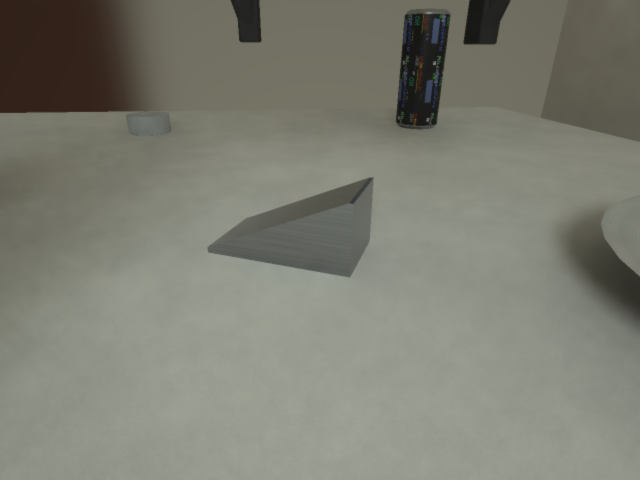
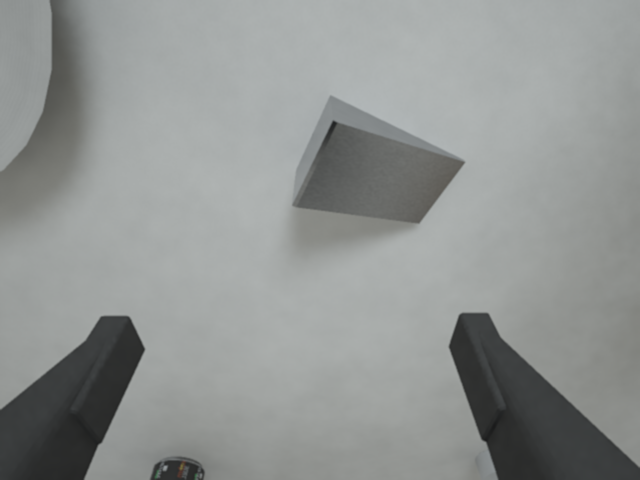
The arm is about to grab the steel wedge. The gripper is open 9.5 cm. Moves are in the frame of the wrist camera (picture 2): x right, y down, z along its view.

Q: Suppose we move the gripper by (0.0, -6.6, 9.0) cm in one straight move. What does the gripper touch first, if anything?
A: The steel wedge

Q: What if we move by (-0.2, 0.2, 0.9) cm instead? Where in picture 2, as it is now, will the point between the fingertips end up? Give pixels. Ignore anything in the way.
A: (290, 331)

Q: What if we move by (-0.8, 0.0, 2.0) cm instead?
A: (278, 317)

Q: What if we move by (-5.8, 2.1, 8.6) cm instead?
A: (199, 329)
